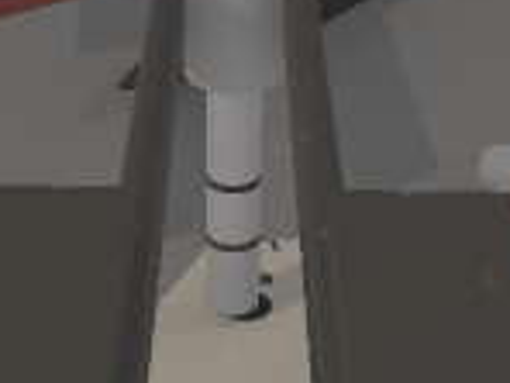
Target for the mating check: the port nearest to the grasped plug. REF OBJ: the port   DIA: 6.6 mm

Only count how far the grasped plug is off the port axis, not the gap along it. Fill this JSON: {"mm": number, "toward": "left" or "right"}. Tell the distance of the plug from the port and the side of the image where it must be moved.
{"mm": 1.5, "toward": "right"}

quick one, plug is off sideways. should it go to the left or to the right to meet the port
to the right

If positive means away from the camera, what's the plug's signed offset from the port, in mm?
-1.9 mm
